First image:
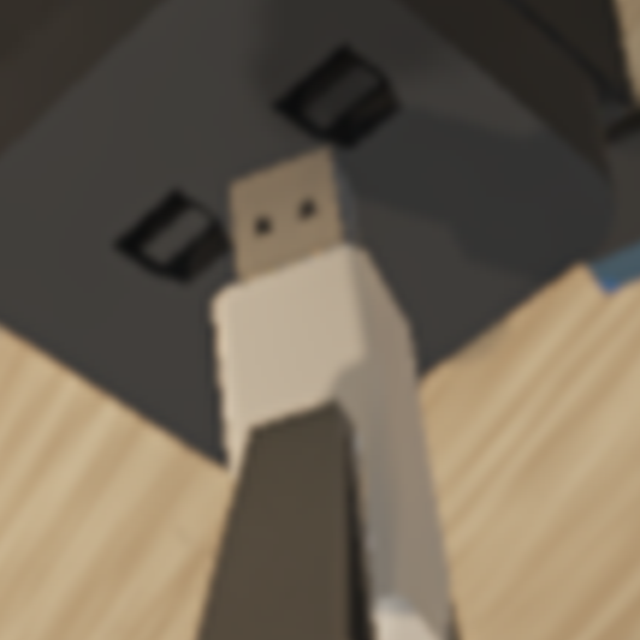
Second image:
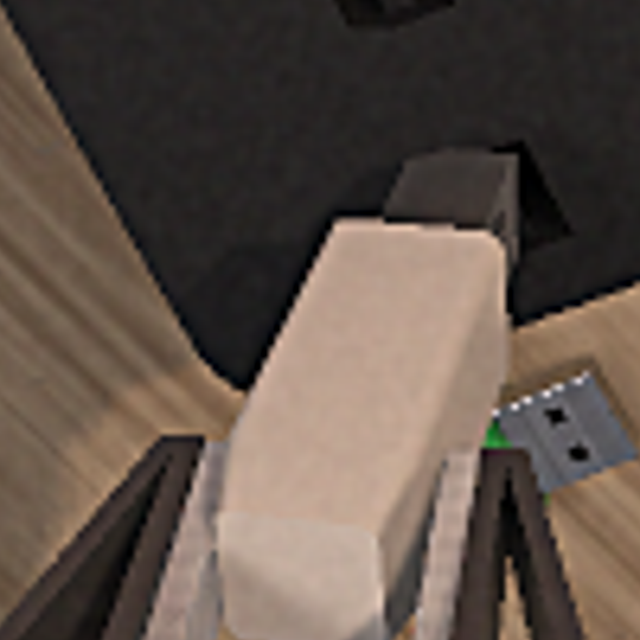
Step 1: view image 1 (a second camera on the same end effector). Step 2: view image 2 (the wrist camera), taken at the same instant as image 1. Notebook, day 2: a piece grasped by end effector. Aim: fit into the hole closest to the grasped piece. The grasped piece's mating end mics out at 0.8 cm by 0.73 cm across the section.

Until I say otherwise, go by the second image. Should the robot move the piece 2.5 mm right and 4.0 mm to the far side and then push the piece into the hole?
No. Swing the piece's rear end 7° right and 5° to the near side, pivoting on its tip. Twist it 23° counterclockwise, as seen from its rear end. Then make that move, and guide it straight in.
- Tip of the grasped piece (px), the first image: (297, 195)
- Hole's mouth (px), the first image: (341, 102)
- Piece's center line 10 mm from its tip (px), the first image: (309, 291)
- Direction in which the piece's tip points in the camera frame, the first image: [-0.15, -0.81, 0.57]
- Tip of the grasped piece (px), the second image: (462, 199)
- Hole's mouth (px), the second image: (499, 205)
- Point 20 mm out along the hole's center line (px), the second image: (475, 354)
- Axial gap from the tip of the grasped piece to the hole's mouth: 7.3 mm
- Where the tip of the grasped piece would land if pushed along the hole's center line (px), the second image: (472, 149)
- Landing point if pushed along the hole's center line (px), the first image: (298, 137)
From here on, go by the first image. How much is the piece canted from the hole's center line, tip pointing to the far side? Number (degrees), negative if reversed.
-6
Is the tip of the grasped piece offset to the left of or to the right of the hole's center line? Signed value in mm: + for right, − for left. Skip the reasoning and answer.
-3.3
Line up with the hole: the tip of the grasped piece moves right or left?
Right
